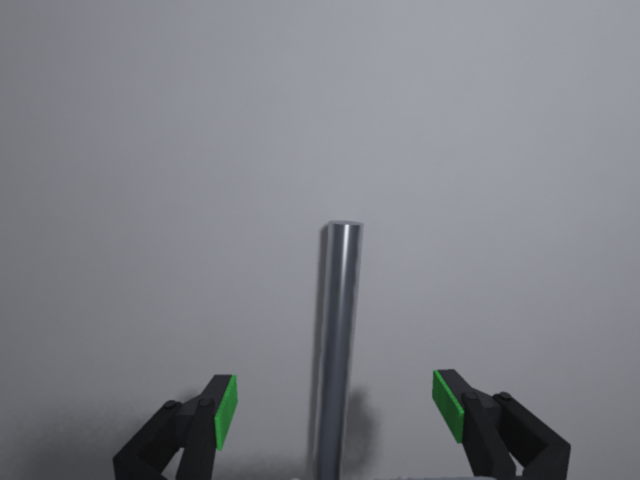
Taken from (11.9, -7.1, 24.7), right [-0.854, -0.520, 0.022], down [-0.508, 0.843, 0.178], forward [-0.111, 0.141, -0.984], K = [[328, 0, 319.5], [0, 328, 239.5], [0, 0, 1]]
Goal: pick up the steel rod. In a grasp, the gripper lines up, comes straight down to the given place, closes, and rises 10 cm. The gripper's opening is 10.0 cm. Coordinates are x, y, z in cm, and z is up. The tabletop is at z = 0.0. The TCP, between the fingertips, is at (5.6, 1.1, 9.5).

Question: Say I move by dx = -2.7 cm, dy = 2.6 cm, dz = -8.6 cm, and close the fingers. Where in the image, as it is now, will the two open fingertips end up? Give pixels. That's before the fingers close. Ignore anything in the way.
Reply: (276, 361) and (403, 358)

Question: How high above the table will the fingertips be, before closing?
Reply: 0.9 cm

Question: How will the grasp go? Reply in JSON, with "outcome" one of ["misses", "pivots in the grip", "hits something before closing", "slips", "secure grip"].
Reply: {"outcome": "secure grip"}

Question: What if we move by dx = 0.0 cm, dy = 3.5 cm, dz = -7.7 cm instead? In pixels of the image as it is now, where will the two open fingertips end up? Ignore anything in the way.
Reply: (237, 360) and (369, 357)

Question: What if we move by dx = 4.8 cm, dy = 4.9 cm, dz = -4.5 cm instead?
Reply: (151, 369) and (305, 366)

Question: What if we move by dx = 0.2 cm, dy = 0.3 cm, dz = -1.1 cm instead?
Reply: (234, 378) and (417, 373)

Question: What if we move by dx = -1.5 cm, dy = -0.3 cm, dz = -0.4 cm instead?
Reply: (267, 391) and (456, 387)

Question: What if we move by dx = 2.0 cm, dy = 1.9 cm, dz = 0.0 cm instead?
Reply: (184, 400) and (379, 395)

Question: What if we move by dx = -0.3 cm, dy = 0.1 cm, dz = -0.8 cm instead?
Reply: (244, 382) and (429, 378)

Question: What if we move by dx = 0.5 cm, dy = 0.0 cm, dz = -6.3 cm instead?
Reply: (251, 328) and (394, 325)

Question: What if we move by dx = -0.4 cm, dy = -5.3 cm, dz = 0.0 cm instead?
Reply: (297, 308) and (499, 304)
